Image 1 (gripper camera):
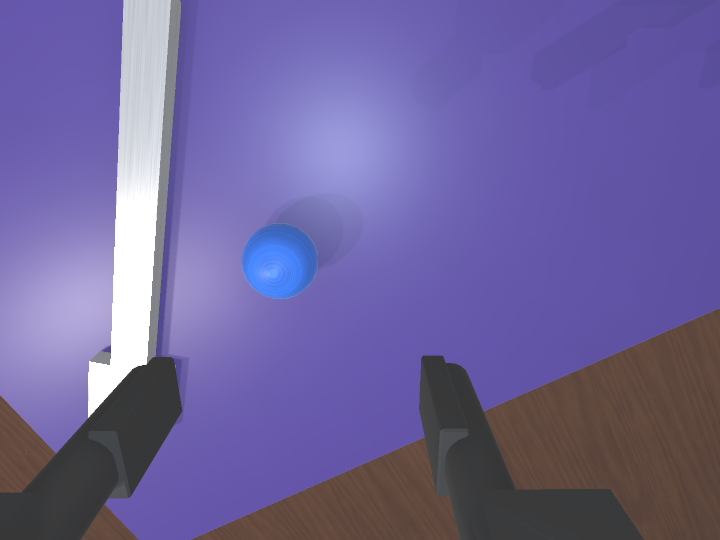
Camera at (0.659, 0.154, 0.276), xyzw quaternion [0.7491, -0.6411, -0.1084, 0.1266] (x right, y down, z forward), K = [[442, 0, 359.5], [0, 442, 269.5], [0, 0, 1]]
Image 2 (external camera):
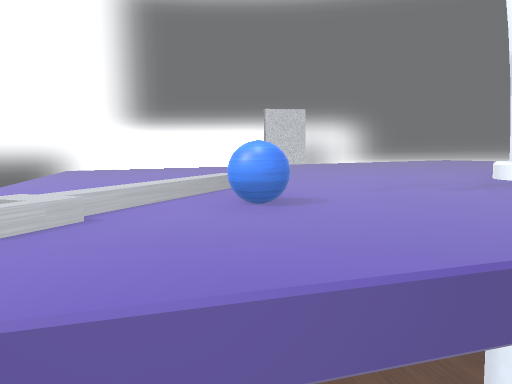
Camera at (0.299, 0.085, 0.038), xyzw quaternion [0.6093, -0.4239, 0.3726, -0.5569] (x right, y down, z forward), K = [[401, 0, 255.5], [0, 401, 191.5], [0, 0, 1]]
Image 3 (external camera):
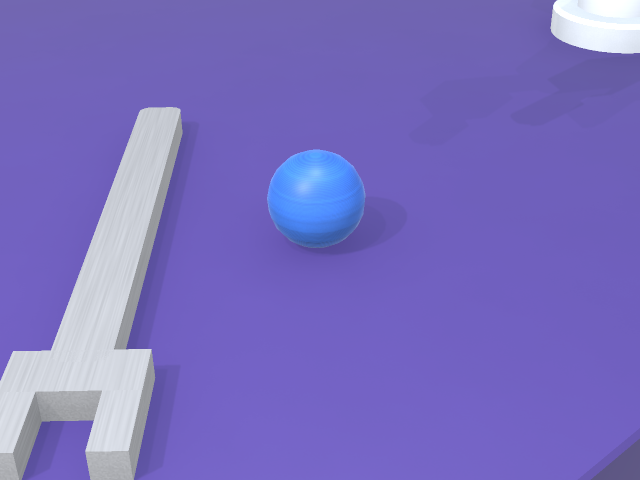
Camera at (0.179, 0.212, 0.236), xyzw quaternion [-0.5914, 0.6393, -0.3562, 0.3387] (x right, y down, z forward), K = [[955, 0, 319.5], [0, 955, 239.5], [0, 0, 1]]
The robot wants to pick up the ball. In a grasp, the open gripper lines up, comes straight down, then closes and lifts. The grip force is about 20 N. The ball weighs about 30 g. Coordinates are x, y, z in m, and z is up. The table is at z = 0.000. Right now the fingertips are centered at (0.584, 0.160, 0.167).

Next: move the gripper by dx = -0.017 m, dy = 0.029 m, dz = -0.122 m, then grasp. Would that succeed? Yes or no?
No

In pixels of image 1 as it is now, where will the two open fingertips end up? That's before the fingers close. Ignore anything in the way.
(209, 277) and (334, 276)
